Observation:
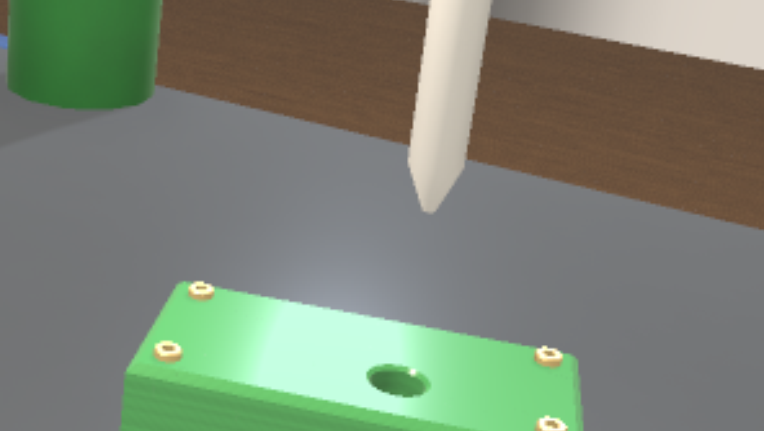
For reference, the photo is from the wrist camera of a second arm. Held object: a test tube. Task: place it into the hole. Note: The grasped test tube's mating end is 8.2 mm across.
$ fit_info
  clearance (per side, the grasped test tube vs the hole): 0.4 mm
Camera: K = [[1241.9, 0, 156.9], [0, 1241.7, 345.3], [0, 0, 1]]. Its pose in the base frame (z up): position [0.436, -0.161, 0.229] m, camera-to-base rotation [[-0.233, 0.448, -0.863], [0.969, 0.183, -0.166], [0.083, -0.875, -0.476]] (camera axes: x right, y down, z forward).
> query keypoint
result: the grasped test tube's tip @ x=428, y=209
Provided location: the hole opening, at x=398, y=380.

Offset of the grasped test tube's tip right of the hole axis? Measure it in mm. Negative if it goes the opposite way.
-0.6
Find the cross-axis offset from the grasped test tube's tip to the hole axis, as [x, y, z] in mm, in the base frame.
[0.5, 0.6, 0.0]
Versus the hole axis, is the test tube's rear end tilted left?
yes
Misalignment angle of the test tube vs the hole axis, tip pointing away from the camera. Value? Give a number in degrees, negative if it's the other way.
2.2
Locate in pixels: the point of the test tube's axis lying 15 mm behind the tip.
x=443, y=114
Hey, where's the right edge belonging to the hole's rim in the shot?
x=426, y=385
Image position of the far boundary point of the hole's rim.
x=400, y=367
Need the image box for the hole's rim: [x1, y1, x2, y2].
[370, 366, 426, 394]
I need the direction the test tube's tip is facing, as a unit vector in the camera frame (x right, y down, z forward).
[-0.03, 0.87, 0.50]
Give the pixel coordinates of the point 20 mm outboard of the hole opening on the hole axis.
x=421, y=267
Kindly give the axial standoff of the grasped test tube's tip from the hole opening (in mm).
29.3
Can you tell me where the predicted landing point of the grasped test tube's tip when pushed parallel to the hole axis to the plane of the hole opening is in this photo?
x=394, y=378
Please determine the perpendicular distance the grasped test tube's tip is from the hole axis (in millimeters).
0.8
